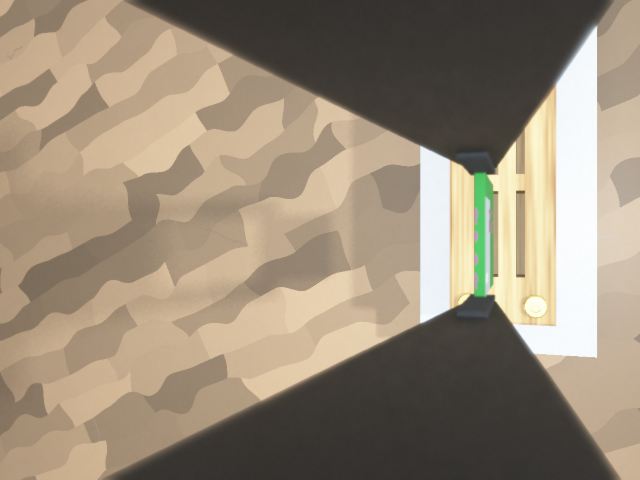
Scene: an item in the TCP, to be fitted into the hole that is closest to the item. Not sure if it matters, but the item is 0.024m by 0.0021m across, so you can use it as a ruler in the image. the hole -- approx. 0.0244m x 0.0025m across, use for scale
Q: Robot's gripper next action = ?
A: It's lined up and straight, so slide it straight in.

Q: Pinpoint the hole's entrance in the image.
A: (494, 234)

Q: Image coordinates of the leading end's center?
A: (489, 234)

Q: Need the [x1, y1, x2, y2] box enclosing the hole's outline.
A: [489, 191, 498, 277]

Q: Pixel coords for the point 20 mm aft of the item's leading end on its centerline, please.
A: (483, 234)

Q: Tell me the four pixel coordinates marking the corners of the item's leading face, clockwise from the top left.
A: (484, 185), (493, 185), (493, 283), (484, 283)

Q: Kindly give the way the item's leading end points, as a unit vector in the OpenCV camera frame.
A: [0.33, 0.00, 0.94]

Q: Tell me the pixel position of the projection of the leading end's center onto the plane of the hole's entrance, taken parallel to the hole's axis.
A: (493, 234)

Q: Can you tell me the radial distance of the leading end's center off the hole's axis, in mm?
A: 0.2
